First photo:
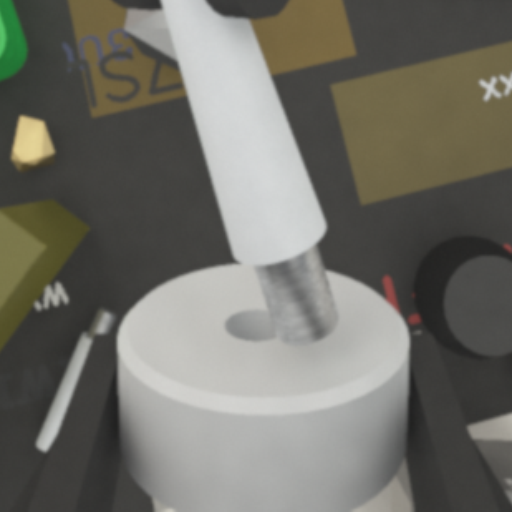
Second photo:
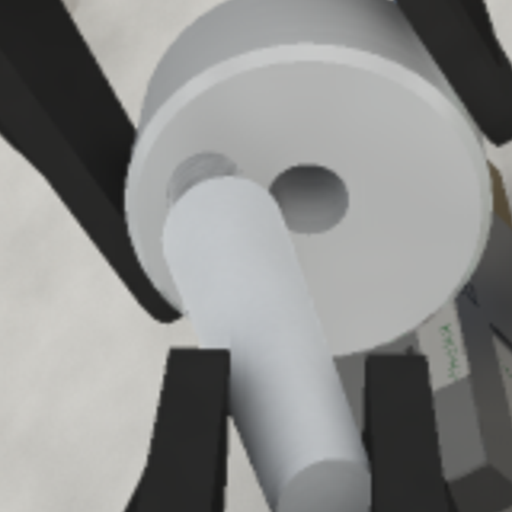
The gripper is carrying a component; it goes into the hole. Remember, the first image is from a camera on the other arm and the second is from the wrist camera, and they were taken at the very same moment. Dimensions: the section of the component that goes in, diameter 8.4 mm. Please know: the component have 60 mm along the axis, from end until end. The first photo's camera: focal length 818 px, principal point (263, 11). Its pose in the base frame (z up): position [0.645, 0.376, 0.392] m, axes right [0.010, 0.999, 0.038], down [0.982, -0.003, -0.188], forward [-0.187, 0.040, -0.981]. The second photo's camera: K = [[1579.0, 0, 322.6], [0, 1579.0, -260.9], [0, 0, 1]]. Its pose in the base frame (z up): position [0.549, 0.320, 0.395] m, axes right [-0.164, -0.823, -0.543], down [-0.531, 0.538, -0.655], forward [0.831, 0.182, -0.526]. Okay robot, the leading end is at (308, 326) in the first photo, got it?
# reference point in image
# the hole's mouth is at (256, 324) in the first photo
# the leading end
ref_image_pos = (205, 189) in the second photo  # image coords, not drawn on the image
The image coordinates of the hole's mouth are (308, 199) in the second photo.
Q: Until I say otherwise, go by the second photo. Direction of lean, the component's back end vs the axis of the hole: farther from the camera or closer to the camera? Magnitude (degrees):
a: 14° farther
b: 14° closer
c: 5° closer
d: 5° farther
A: b
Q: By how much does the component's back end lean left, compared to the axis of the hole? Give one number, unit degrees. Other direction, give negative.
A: -12
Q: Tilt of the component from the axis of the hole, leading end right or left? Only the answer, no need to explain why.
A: Left
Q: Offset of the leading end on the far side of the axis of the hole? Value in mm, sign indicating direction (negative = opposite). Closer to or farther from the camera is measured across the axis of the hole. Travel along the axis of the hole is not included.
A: -4
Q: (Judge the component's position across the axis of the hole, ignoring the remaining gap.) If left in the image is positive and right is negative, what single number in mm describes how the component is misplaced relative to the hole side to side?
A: +11 mm
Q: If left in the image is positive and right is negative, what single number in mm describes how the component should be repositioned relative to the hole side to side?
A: -11 mm
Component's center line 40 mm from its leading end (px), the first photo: (211, 33)
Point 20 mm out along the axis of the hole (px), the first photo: (256, 186)
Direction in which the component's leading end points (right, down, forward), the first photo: [0.30, 0.94, 0.17]
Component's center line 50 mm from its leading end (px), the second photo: (299, 433)
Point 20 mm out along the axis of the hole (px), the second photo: (305, 319)
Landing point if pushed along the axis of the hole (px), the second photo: (208, 163)
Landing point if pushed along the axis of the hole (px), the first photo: (308, 362)
